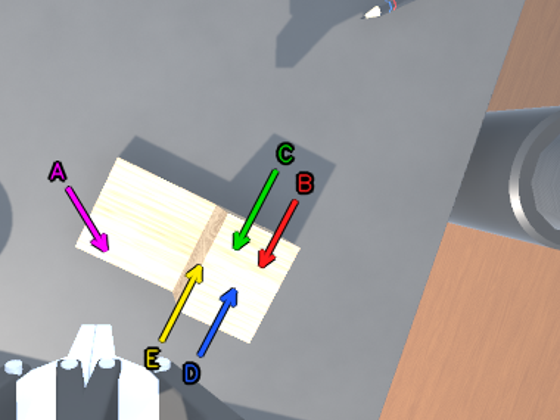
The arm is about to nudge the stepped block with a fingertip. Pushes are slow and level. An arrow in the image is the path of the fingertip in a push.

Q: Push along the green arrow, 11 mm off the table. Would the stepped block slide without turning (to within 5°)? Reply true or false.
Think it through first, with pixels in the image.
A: The push goes from (275, 171) to (236, 247).
In the image, it goes mostly down.
The center of mass is at (202, 253).
The push's line passes right of the center of mass.
Pushing down, right of the center of mass, turns it clockwise.
Answer: false
